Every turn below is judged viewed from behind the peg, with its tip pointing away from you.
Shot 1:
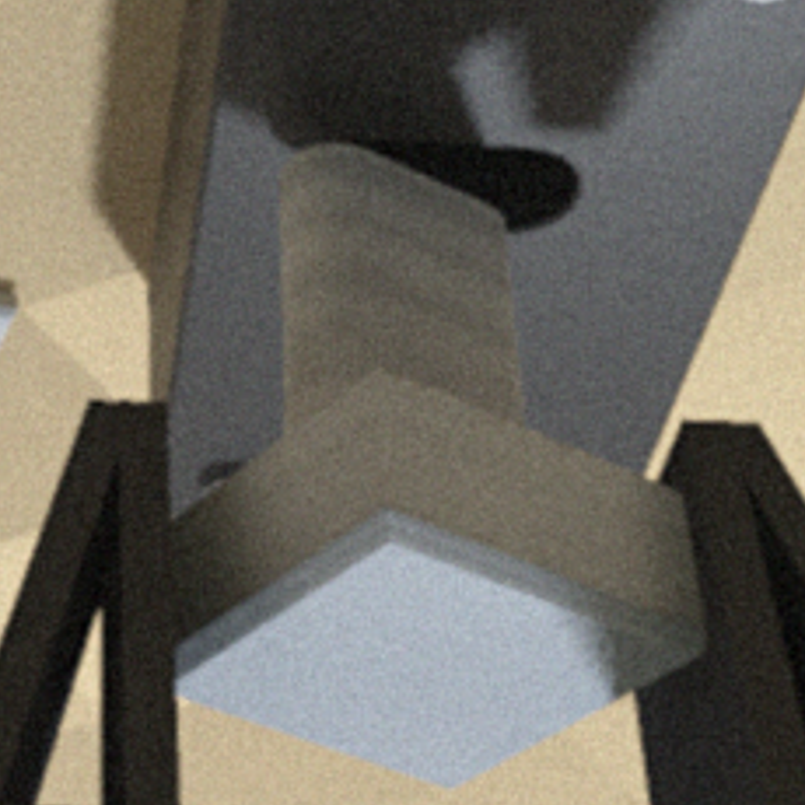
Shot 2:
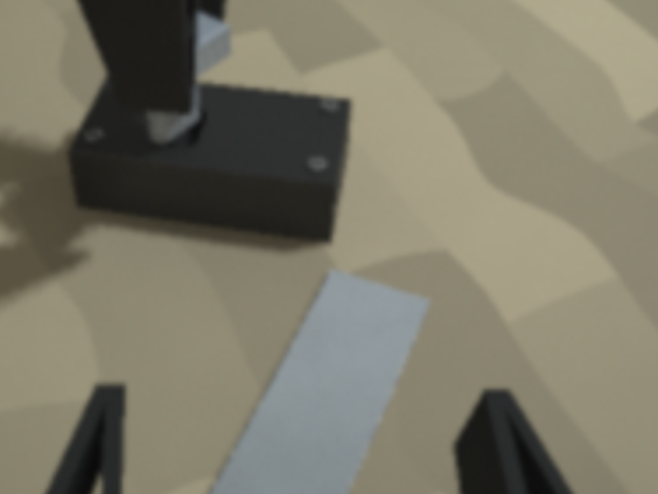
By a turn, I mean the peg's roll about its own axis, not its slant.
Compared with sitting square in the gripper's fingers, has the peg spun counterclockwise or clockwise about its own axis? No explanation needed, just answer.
Clockwise
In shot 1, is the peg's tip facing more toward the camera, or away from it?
Away
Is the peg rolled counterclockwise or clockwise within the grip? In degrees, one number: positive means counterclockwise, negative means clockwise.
-30
